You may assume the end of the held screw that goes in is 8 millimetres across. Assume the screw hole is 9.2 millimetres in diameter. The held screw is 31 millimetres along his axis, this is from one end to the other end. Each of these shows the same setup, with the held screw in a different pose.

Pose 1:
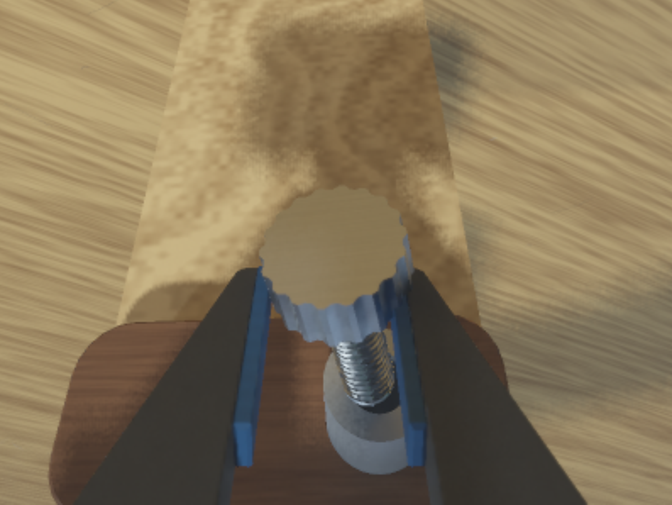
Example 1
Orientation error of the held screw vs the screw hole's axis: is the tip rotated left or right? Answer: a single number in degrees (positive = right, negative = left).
8.8

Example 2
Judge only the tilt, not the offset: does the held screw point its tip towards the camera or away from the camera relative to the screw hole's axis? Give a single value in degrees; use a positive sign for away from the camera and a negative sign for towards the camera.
-6.3

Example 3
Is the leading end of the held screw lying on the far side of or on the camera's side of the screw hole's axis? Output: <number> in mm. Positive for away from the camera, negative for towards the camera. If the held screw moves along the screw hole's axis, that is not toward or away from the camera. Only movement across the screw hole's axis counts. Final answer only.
-0.4
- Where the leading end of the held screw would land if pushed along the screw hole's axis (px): (369, 383)
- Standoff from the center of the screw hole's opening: 0.8 mm

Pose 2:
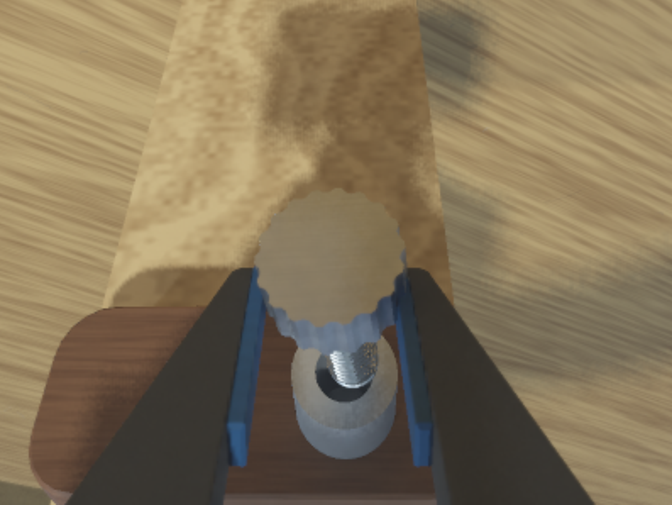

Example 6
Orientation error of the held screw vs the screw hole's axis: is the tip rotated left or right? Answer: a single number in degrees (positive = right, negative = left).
5.2

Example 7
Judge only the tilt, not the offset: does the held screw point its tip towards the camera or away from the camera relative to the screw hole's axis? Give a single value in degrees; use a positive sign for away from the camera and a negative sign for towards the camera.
0.0

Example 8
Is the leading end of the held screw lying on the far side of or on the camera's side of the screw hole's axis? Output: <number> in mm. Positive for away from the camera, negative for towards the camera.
-0.1
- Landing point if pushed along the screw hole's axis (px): (353, 371)
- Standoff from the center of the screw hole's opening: 3.2 mm

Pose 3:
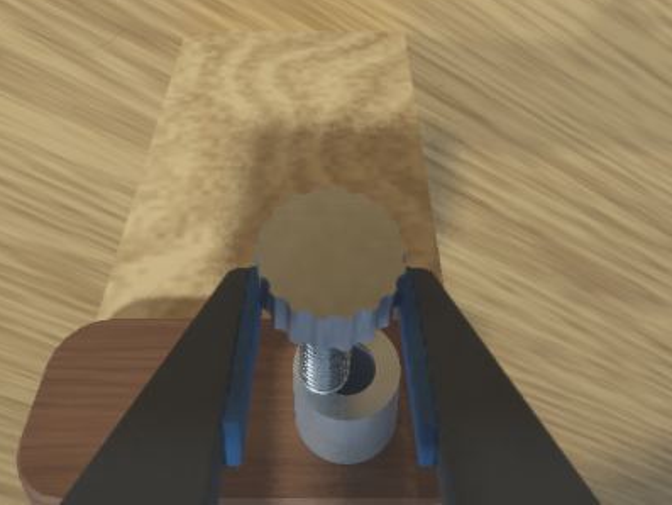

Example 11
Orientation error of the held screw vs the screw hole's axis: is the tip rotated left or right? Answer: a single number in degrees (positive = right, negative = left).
-2.2

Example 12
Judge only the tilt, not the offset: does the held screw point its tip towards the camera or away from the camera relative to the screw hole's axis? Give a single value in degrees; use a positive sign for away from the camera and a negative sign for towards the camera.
6.0

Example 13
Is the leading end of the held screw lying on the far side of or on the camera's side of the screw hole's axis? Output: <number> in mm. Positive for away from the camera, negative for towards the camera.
-1.3
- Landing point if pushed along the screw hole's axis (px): (323, 374)
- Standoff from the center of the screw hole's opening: 1.4 mm

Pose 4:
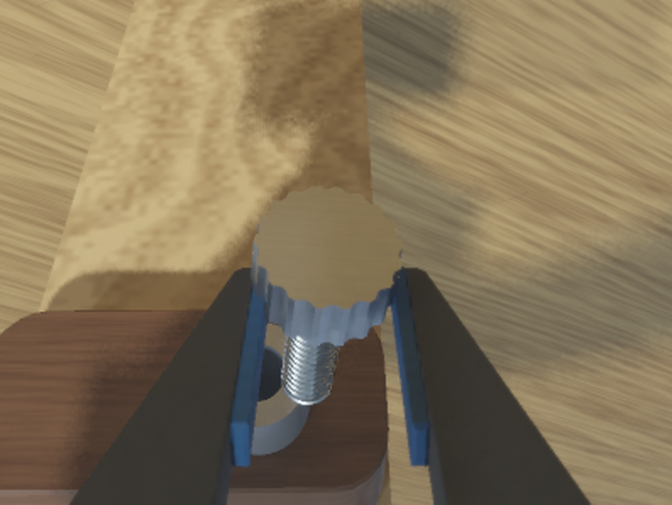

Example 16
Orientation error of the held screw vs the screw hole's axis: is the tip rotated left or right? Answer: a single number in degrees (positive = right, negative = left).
-7.4

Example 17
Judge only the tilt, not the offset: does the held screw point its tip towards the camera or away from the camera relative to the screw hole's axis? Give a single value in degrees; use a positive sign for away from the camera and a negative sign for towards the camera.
-6.9

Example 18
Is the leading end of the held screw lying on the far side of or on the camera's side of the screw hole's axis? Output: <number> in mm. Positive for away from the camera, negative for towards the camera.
-6.8
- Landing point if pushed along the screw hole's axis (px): (308, 408)
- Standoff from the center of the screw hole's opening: 10.5 mm

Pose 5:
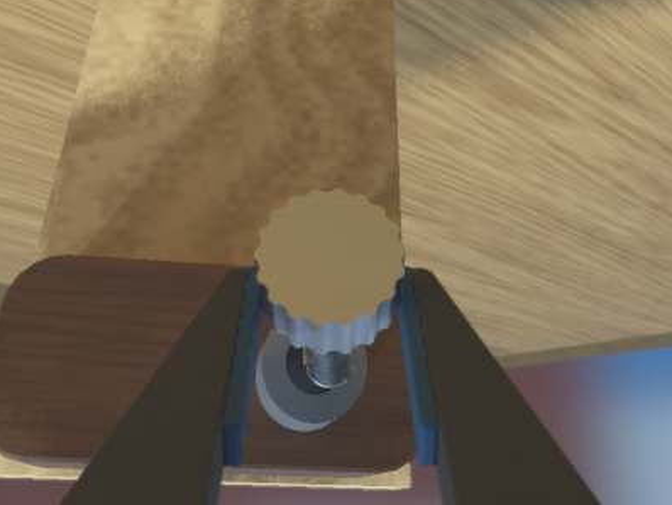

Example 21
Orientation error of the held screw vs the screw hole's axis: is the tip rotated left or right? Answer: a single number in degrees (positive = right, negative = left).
8.9

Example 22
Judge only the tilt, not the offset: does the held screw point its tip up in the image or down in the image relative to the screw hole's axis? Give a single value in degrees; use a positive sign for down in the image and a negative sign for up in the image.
14.9

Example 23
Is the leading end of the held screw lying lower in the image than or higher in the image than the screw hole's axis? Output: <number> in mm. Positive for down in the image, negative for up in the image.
0.3
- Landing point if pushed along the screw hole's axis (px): (328, 364)

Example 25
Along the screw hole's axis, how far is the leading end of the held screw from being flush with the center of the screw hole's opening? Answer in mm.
Unclear when looking along the axis: roughly 0 to 9 mm. A look from the side would help.

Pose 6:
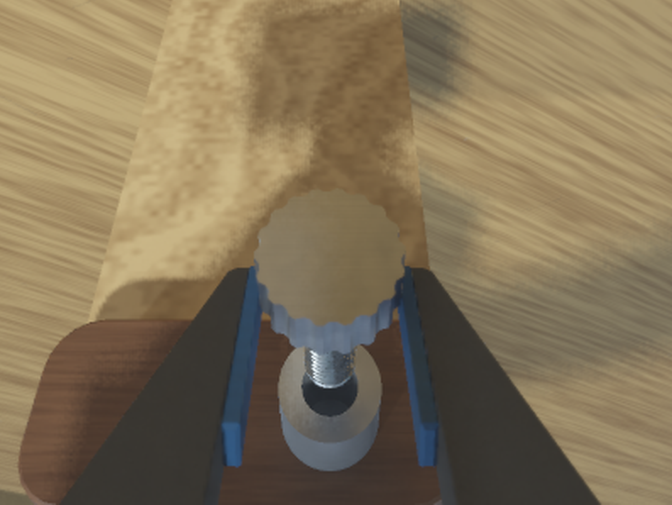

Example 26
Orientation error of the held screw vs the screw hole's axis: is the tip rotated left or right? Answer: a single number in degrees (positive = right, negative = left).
0.0

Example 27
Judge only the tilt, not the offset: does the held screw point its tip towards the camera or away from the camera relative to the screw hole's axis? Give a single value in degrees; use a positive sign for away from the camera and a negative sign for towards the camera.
0.0

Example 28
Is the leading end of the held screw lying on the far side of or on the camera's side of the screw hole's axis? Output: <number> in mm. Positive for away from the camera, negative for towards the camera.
0.0
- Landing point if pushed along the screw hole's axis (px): (329, 385)
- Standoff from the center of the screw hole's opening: 8.3 mm
